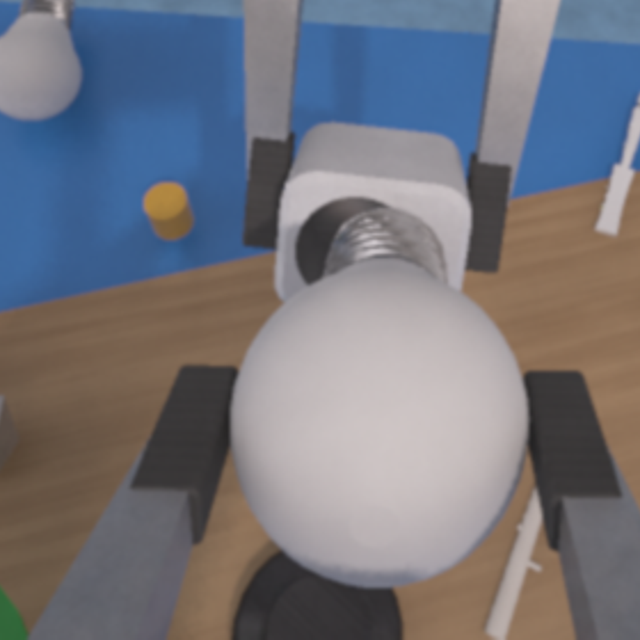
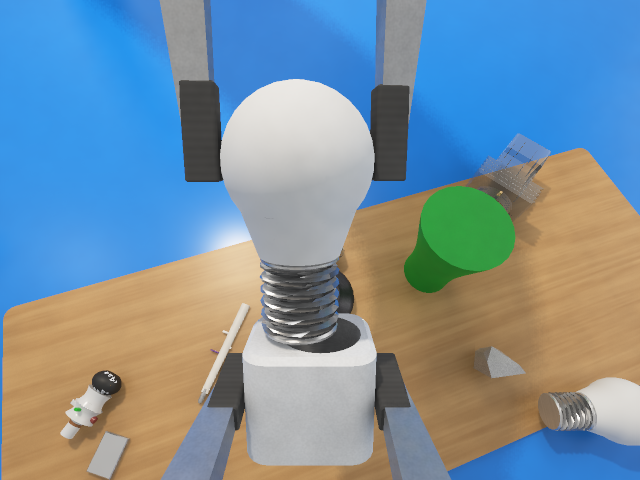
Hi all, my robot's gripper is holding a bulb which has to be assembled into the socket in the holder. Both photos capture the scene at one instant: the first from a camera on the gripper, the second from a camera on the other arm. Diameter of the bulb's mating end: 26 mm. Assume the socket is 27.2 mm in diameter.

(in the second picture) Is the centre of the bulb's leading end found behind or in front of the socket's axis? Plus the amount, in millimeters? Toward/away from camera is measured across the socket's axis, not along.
0.1 mm in front
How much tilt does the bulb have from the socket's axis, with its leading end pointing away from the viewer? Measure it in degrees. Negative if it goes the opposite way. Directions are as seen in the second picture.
+2
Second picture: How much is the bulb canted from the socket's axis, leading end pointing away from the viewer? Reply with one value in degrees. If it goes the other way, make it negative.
+2
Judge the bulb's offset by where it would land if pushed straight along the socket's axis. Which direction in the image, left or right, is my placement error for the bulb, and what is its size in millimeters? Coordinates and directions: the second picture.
Left, 6.8 mm
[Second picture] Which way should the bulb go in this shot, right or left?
It should go right.
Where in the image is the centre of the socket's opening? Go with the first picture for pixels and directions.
(355, 253)
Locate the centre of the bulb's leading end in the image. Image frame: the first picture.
(386, 259)
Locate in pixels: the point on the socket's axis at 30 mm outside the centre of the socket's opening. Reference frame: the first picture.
(346, 327)
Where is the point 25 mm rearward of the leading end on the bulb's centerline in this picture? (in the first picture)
(383, 318)
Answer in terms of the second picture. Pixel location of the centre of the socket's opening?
(320, 332)
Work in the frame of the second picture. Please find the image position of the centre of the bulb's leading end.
(300, 327)
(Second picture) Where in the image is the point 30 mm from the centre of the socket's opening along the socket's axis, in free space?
(320, 246)
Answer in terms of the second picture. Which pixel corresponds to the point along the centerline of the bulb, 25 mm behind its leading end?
(299, 256)
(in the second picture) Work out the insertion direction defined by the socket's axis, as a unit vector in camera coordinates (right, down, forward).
[0.00, 0.98, 0.22]
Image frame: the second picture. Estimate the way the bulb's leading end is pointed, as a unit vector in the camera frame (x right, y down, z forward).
[0.00, 0.97, 0.24]
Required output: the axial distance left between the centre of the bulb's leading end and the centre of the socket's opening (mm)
2.0
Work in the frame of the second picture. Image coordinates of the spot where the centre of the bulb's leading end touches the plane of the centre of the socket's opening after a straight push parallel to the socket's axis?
(300, 332)
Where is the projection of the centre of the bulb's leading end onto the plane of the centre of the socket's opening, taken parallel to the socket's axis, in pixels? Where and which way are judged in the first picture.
(386, 255)
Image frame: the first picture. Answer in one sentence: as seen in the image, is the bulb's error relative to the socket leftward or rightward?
Its error is rightward.
